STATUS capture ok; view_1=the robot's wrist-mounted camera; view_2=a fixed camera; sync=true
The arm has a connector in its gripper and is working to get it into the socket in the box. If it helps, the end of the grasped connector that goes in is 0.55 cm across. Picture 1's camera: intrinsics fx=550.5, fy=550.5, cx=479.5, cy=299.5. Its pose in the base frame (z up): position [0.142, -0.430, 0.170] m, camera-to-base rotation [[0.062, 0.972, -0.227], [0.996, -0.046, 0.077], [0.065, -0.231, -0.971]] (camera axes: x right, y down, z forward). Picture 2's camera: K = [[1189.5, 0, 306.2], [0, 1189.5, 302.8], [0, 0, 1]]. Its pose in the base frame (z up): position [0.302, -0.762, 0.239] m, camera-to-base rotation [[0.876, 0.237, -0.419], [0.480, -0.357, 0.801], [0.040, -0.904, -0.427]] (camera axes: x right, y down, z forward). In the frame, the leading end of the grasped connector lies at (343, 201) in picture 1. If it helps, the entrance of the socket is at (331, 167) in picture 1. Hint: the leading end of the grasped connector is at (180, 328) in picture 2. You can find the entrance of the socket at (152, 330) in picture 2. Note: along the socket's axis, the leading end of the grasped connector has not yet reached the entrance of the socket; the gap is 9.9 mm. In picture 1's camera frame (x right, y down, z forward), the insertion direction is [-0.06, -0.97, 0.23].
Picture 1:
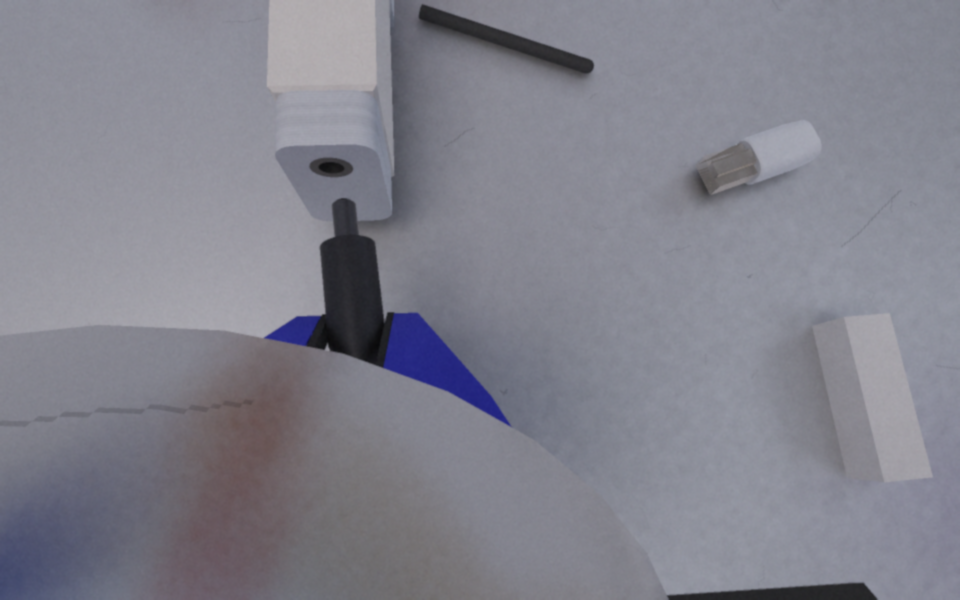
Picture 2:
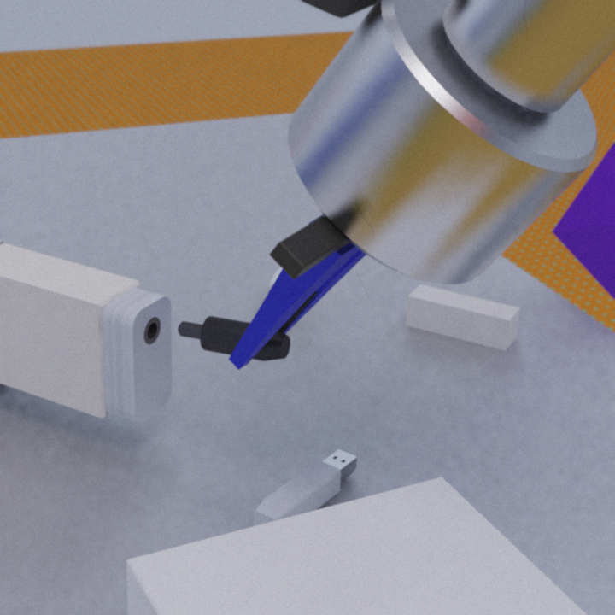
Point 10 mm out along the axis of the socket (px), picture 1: (331, 207)
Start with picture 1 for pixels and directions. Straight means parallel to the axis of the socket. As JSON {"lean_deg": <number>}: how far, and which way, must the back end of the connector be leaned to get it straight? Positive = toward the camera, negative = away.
{"lean_deg": -4}
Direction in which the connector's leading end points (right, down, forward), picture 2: [-0.92, -0.15, 0.37]
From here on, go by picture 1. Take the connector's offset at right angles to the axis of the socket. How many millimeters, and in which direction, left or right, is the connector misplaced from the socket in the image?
2.7 mm, right
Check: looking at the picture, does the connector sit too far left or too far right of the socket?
Too far right
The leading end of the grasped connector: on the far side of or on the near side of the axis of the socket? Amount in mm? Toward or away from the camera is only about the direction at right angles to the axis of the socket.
2.9 mm to the near side
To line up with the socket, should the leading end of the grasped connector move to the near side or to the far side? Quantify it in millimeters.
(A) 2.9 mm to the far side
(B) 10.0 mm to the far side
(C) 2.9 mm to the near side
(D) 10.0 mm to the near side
A
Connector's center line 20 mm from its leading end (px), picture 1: (351, 283)
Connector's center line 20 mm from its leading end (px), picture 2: (231, 337)
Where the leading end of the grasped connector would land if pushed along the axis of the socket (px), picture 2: (157, 321)
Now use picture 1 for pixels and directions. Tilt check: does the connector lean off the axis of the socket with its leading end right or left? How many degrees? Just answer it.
5° left
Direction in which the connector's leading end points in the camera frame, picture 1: [-0.16, -0.95, 0.27]
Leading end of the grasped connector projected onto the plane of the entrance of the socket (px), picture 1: (343, 162)
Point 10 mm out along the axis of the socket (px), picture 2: (175, 337)
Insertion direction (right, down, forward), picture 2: [-0.88, -0.24, 0.42]
